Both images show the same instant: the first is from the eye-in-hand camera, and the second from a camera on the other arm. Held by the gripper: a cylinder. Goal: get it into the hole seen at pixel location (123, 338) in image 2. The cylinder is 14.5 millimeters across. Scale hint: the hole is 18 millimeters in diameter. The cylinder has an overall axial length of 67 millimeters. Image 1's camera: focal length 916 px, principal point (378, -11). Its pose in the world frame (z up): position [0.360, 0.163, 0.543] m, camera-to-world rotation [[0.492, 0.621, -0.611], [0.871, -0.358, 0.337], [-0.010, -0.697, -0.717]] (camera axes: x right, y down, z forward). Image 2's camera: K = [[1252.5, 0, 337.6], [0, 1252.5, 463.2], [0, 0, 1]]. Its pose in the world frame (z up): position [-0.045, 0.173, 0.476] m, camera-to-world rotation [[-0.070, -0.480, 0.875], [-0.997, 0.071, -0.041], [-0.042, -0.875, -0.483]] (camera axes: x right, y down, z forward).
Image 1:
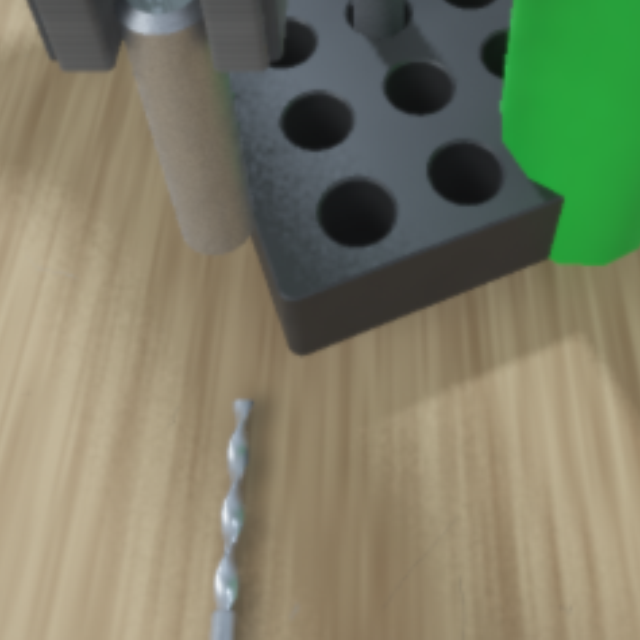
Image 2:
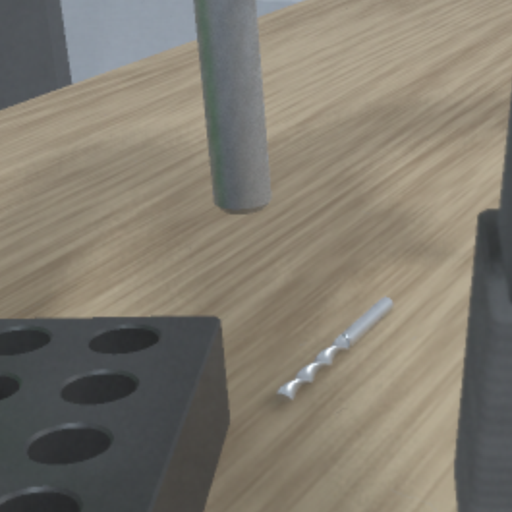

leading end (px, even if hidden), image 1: (219, 226)
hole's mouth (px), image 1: (357, 210)
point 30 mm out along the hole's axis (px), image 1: (353, 137)
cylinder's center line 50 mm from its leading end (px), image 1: (180, 64)
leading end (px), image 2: (243, 208)
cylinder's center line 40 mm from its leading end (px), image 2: (228, 43)
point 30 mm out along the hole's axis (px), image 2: (108, 226)
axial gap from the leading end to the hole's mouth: 31 mm
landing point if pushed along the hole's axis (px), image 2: (252, 321)
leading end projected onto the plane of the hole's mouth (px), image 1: (238, 297)
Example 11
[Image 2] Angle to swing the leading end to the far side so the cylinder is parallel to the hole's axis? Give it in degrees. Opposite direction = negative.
0
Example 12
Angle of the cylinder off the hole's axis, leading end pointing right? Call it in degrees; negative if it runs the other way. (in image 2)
0
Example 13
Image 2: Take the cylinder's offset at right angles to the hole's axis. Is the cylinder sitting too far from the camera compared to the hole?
Yes
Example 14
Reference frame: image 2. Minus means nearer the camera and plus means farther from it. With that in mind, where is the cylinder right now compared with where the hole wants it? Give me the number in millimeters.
+3 mm
